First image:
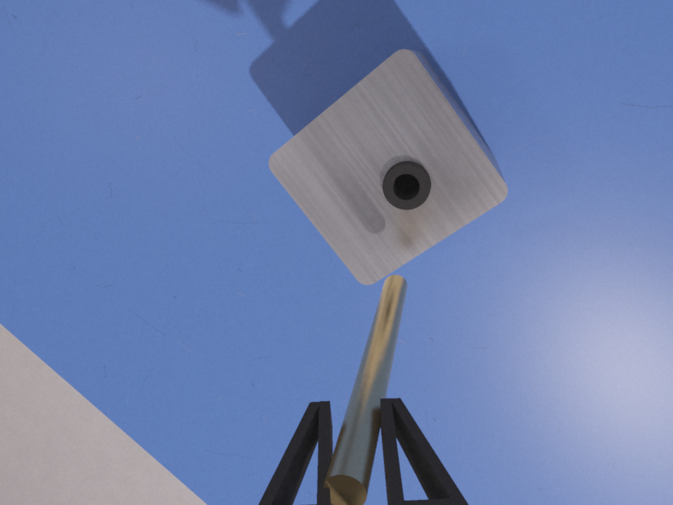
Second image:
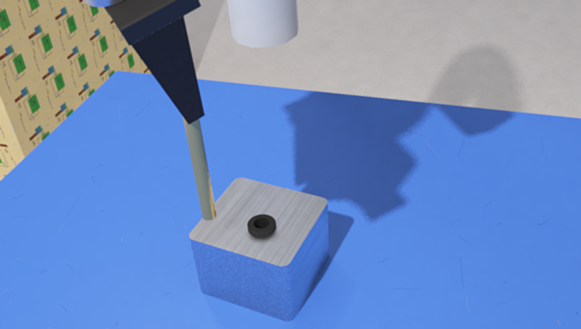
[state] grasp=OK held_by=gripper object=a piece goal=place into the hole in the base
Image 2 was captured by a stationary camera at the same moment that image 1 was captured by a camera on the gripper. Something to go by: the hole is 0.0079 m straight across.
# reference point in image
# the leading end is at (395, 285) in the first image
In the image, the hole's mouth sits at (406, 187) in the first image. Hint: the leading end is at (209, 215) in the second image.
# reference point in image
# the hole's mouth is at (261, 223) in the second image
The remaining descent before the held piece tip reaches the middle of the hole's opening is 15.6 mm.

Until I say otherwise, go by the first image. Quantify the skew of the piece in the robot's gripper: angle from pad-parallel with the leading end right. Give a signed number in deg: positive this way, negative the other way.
+12
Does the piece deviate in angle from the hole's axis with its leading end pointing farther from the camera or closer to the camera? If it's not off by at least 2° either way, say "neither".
neither
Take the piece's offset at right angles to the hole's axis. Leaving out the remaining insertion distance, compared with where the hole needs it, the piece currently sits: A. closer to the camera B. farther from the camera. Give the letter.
B
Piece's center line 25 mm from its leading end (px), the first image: (385, 328)
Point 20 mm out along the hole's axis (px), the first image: (399, 205)
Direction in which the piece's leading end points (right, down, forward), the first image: [0.20, -0.35, 0.91]
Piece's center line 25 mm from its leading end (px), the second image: (201, 173)
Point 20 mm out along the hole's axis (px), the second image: (257, 191)
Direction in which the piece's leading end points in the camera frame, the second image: [0.07, 0.79, 0.61]
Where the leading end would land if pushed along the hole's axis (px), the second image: (214, 240)
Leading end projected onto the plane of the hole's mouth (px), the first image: (400, 265)
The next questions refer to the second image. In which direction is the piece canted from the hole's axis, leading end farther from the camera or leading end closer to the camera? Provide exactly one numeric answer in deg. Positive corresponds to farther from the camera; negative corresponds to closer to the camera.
0
